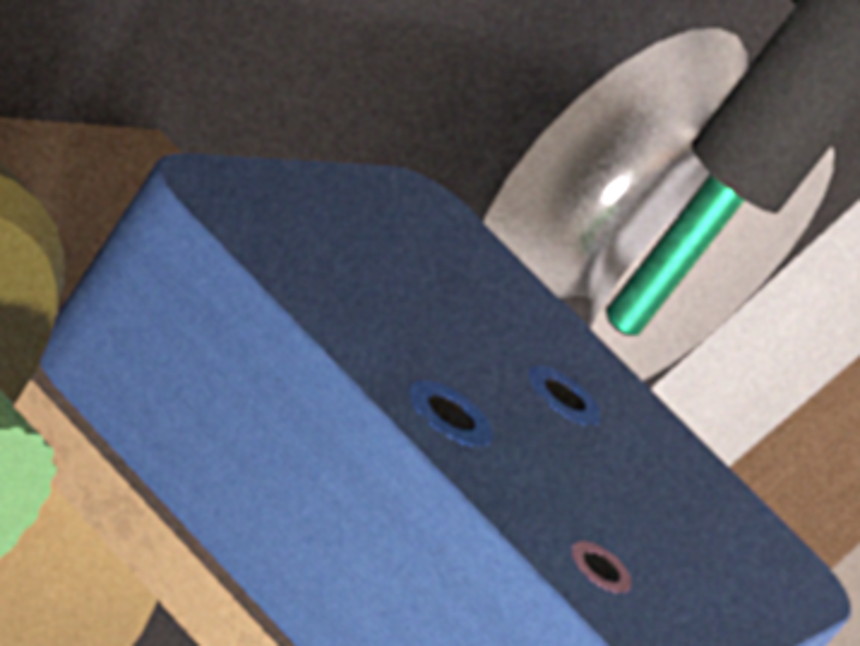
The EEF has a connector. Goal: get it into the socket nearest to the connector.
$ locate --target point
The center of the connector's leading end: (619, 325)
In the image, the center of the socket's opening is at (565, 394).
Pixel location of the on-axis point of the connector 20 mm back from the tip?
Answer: (749, 159)
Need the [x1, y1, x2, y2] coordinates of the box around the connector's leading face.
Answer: [606, 315, 631, 336]
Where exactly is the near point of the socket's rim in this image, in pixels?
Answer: (559, 402)
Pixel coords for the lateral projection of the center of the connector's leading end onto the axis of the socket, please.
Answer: (619, 325)
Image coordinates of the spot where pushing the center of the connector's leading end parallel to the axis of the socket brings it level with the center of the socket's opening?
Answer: (565, 394)
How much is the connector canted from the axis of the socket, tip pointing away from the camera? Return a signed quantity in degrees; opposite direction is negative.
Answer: 0.0
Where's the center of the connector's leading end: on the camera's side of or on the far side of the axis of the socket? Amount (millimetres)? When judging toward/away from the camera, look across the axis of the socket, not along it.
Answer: 0 mm
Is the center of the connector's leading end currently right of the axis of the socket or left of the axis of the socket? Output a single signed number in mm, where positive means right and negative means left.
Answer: 0
